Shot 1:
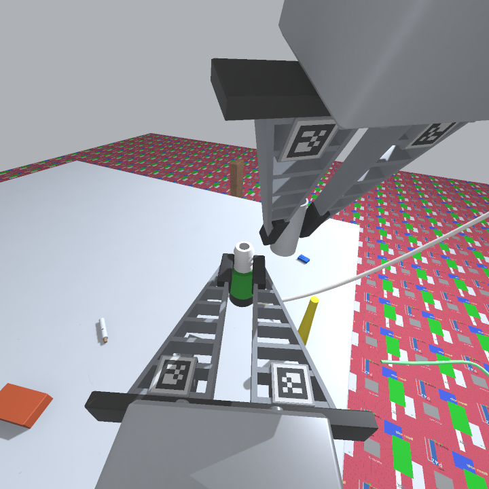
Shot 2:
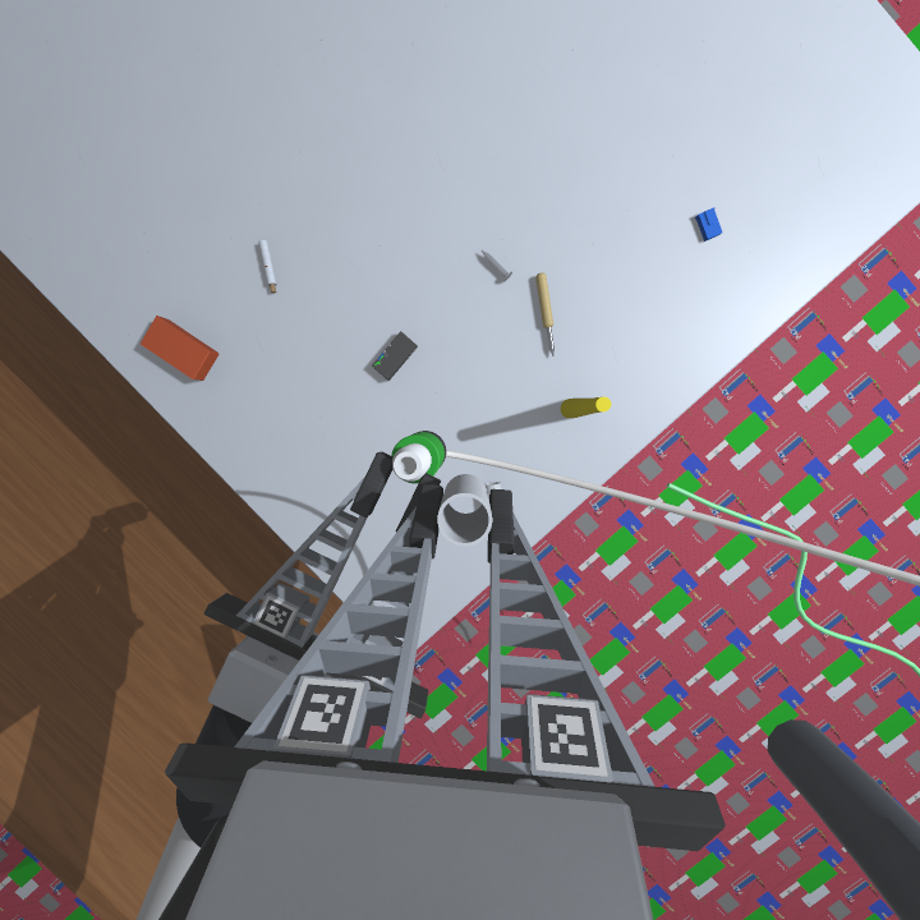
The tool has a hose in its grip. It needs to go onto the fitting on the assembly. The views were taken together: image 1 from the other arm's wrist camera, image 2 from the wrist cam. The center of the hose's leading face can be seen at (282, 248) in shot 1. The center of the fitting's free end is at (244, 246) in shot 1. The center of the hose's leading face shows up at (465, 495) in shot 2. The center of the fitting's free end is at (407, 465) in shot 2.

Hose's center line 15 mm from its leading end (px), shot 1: (286, 232)
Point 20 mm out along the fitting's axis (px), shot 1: (244, 224)
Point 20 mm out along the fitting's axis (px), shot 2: (398, 472)
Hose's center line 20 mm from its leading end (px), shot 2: (465, 505)
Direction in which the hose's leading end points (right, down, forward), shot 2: [0.02, -0.13, 0.99]
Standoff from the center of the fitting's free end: 0.4 mm
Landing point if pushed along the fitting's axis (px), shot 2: (465, 495)
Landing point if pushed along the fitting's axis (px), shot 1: (282, 248)
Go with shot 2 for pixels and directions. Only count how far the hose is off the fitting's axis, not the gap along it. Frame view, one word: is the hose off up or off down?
down
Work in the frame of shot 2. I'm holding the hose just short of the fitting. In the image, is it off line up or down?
down
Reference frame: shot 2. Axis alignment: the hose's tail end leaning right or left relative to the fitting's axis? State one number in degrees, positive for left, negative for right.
-1.8
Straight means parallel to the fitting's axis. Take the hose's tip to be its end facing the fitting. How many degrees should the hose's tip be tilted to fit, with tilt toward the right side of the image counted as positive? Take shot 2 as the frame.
1.8°
